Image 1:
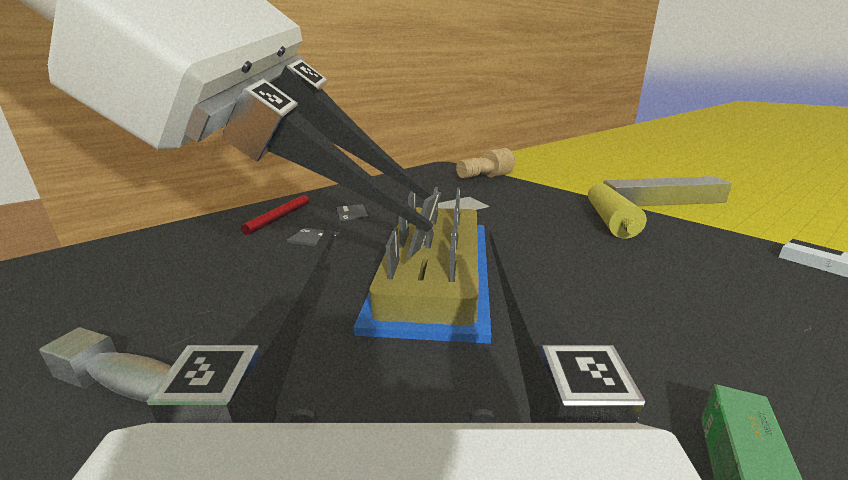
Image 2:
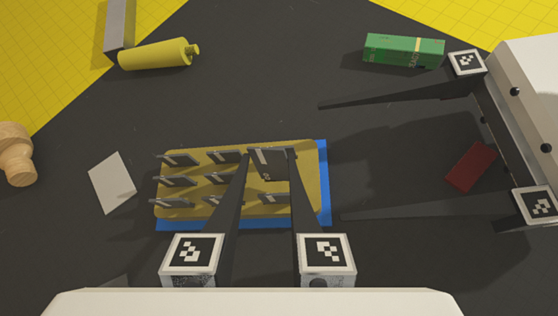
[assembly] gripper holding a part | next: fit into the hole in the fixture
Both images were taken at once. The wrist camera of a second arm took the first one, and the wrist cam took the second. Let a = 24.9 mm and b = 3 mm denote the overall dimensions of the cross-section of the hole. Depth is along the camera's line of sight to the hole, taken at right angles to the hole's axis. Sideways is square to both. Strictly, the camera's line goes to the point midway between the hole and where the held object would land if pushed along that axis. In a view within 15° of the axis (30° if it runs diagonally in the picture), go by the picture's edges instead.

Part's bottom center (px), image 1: [415, 250]
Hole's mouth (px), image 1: [422, 268]
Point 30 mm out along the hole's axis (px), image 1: [421, 217]
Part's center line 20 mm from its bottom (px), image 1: [426, 217]
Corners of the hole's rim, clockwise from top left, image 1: [422, 258], [427, 258], [423, 280], [417, 280]
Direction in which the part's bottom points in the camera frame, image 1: [-0.29, 0.89, 0.35]
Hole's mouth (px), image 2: [280, 179]
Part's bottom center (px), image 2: [278, 179]
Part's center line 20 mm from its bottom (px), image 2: [270, 160]
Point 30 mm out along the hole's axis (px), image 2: [272, 164]
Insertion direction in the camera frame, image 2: [0.17, 0.38, 0.91]
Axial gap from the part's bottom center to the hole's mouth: 10.9 mm
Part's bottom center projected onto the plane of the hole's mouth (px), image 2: [280, 184]
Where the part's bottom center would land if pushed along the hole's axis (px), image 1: [416, 268]
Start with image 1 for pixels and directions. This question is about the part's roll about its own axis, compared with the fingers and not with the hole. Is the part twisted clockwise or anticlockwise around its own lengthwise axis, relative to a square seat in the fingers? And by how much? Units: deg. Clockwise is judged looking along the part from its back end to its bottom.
16 degrees clockwise
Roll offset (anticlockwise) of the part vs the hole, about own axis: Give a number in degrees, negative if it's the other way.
-12
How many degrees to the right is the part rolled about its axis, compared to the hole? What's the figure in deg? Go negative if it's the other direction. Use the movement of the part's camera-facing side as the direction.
-12
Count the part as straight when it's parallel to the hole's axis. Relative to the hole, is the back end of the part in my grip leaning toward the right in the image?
Yes
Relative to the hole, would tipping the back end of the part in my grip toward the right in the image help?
No
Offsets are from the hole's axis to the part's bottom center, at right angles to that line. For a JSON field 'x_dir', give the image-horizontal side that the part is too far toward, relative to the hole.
left
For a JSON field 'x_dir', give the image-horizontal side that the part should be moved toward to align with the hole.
right
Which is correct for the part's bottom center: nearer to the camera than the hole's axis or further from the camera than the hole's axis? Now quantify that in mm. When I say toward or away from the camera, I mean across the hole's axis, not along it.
0.4 mm further
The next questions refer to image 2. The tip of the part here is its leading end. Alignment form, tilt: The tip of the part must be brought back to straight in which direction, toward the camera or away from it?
The tip must be brought back 18° away from the camera.
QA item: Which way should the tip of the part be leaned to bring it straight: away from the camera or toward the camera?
The tip should be leaned 18° away from the camera.
